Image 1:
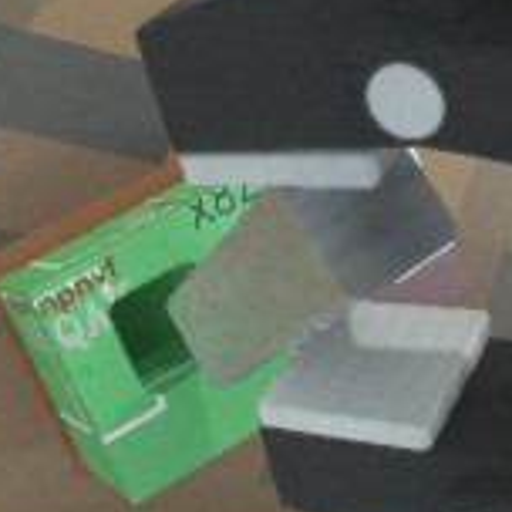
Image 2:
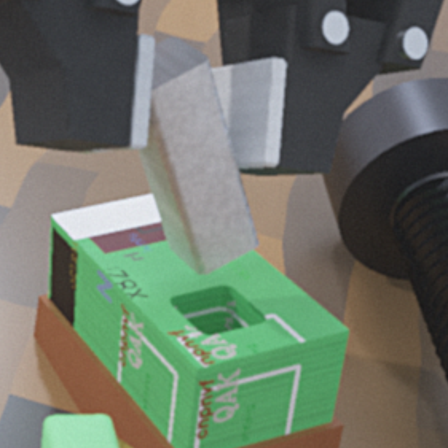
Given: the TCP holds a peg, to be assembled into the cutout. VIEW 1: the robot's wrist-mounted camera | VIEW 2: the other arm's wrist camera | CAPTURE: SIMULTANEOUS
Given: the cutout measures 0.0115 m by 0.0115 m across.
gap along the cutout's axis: 0.0101 m
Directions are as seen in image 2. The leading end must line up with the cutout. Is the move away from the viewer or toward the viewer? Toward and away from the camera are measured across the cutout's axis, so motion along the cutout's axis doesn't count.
toward
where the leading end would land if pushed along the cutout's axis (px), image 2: [206, 300]
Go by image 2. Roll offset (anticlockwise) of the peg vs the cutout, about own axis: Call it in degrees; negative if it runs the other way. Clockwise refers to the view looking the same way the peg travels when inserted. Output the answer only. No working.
-1
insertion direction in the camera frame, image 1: [-0.21, 0.05, 0.98]
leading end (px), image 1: [233, 322]
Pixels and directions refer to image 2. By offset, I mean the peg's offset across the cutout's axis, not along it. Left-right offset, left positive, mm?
1.7 mm
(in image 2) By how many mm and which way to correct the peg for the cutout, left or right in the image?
1.7 mm right
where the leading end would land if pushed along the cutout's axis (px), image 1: [194, 314]
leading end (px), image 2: [213, 245]
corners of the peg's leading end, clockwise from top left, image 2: [166, 245], [224, 214], [262, 244], [201, 277]
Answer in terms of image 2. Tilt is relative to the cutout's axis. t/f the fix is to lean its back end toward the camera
false
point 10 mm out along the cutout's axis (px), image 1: [209, 337]
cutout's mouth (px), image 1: [172, 328]
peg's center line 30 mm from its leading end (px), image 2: [164, 81]
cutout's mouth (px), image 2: [217, 309]
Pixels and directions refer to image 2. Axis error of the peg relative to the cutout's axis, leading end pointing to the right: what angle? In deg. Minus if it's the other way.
18
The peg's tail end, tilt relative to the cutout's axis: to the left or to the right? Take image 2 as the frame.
left
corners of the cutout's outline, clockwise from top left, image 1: [102, 306], [194, 254], [238, 348], [149, 401]
